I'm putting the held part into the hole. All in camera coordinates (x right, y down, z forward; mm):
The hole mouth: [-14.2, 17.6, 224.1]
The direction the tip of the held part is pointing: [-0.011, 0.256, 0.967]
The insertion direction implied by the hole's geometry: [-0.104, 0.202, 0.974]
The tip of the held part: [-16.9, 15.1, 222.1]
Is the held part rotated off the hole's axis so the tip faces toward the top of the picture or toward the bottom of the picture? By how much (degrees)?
down, 3 deg

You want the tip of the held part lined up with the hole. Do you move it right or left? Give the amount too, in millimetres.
right, 2.9 mm

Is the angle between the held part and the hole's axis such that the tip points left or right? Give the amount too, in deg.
right, 5 deg

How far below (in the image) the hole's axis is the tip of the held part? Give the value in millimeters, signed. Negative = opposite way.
-2.0
